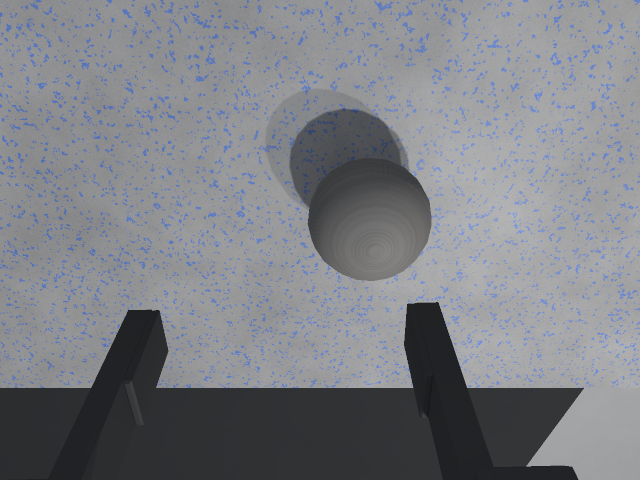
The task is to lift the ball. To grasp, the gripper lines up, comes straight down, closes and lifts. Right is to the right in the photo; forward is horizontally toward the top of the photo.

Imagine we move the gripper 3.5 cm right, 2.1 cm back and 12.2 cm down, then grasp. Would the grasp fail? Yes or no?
No

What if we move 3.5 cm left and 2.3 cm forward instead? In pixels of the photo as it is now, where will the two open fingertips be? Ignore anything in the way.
(6, 260) and (269, 253)

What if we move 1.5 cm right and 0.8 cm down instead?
(227, 310) and (456, 304)

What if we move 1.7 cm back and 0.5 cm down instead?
(177, 366) and (397, 360)

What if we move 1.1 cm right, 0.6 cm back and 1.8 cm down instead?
(217, 304) and (429, 299)

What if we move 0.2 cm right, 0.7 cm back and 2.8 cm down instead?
(194, 288) and (395, 283)

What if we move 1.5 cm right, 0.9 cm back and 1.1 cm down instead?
(231, 330) and (450, 324)

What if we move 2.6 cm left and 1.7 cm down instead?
(88, 293) and (306, 287)
